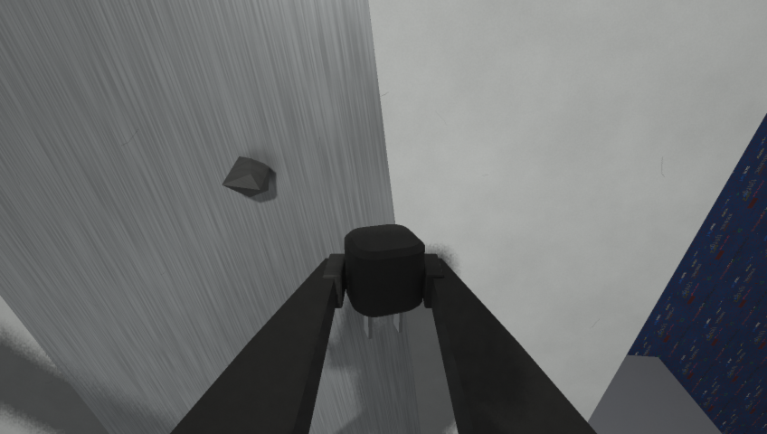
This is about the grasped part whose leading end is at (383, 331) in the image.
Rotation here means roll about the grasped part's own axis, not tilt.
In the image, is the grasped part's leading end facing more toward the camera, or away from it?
away
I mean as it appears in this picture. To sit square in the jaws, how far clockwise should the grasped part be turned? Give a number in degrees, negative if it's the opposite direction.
18
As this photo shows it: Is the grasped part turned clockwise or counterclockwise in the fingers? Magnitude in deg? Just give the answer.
18° counterclockwise
